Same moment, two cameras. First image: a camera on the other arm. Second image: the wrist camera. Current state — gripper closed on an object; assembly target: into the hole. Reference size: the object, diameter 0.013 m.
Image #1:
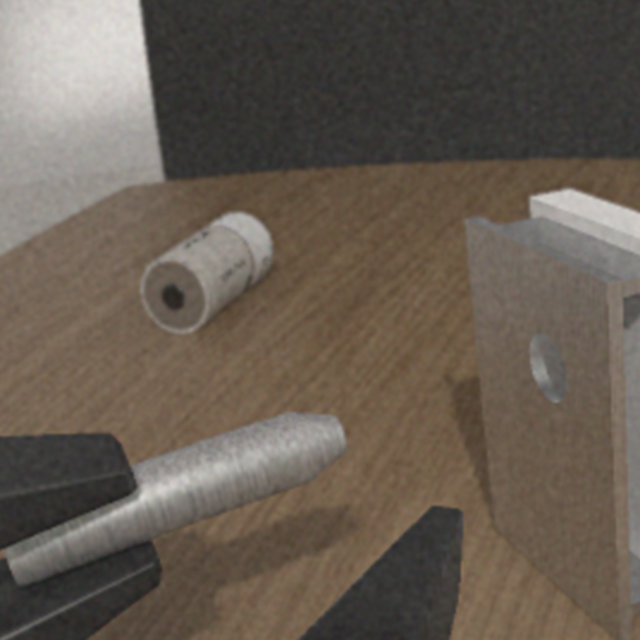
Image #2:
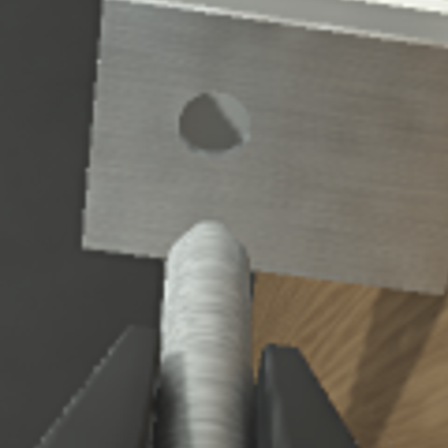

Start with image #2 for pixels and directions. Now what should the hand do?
It's lined up and straight, so guide it straight in.
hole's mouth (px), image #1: (547, 367)
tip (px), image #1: (339, 434)
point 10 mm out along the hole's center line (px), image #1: (503, 381)
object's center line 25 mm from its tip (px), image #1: (209, 478)
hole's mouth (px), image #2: (214, 126)
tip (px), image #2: (209, 240)
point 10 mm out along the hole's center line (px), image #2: (213, 148)
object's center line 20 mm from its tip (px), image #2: (207, 309)
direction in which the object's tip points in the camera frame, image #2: [0.01, -0.56, 0.83]
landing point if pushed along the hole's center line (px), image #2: (214, 125)
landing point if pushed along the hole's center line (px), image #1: (547, 367)

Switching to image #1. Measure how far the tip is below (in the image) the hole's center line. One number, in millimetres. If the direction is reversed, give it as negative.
0
